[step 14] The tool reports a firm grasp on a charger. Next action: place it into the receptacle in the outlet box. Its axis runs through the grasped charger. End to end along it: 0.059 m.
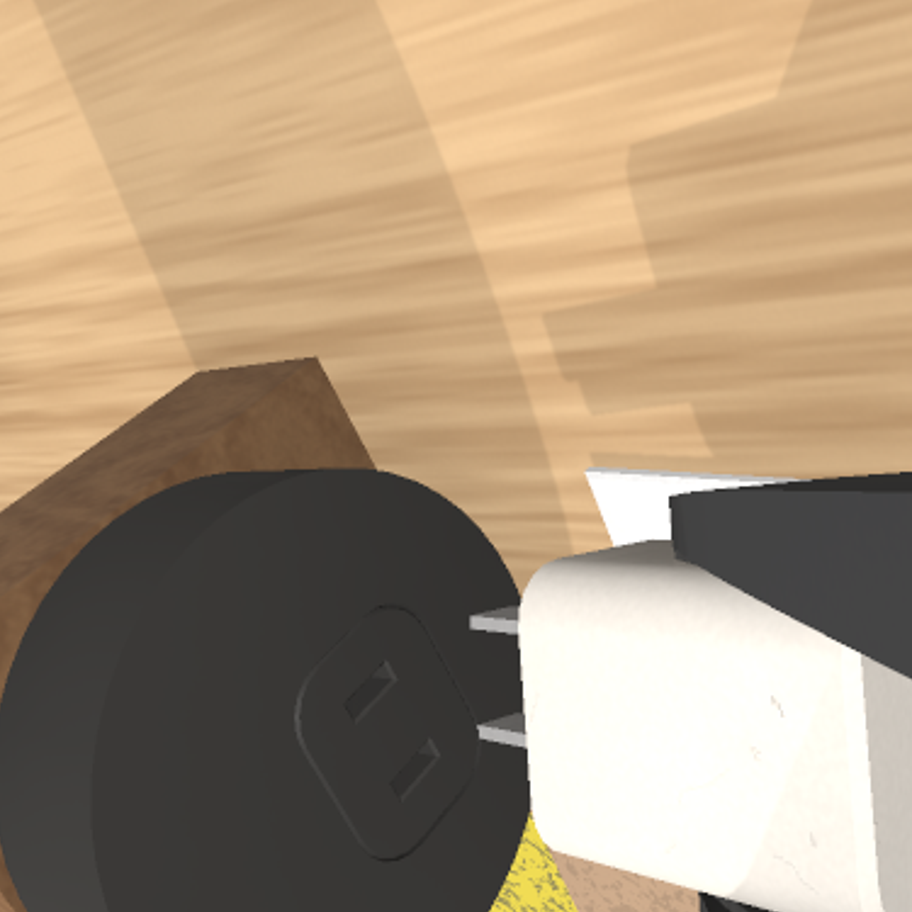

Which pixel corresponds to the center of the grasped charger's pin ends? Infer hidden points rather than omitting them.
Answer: [492, 671]

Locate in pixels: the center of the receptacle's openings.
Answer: [393, 731]

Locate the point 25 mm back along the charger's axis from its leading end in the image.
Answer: [652, 694]

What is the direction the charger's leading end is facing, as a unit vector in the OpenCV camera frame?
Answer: [-0.71, 0.06, 0.71]

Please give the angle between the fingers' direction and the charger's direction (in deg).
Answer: 29°

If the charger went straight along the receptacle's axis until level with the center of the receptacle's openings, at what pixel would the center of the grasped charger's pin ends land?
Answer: [406, 661]

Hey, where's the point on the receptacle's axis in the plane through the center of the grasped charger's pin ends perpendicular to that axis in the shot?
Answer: [480, 745]

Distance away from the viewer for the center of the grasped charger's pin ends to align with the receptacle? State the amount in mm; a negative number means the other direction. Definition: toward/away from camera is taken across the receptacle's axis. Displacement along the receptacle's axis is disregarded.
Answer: -0.2

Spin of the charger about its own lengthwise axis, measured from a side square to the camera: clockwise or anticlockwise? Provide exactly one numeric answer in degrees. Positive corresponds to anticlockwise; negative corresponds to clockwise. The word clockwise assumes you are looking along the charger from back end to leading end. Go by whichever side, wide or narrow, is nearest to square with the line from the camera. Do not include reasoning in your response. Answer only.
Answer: +18

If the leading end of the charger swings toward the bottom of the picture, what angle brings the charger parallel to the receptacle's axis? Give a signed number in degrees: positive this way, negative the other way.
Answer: +1

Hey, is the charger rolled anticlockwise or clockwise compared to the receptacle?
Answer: Clockwise

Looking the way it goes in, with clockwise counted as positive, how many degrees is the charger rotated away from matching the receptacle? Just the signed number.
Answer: +29

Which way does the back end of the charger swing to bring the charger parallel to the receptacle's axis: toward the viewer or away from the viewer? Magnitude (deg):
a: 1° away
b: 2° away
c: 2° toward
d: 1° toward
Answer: b

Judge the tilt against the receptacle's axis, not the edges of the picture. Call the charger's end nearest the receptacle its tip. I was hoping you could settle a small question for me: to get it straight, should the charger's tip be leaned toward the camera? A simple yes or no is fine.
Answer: Yes
